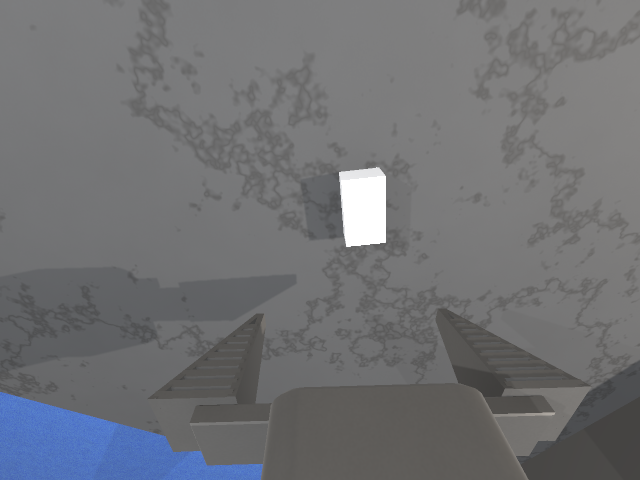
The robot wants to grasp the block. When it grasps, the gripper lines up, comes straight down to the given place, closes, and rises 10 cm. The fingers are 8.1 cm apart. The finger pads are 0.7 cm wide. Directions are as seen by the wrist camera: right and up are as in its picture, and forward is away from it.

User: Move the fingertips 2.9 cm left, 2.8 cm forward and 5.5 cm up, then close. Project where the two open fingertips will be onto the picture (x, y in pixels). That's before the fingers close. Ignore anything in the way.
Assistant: (223, 208) and (366, 205)

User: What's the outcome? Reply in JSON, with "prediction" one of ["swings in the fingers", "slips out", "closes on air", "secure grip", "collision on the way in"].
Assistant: {"prediction": "collision on the way in"}

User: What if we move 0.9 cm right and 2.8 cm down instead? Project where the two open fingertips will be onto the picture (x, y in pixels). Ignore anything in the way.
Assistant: (284, 379) and (455, 374)

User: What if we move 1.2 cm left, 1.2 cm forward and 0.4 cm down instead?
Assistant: (246, 319) and (403, 315)

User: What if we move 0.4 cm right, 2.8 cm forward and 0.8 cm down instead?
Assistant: (282, 319) and (424, 316)

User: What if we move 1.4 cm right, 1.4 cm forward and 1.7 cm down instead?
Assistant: (296, 344) and (452, 340)

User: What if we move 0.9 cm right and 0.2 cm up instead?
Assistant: (284, 315) and (456, 311)

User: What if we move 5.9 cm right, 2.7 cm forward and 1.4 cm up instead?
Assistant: (378, 280) and (521, 276)

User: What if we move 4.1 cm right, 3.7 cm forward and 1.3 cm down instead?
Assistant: (345, 323) and (480, 319)

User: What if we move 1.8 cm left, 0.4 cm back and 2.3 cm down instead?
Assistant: (223, 371) and (400, 366)
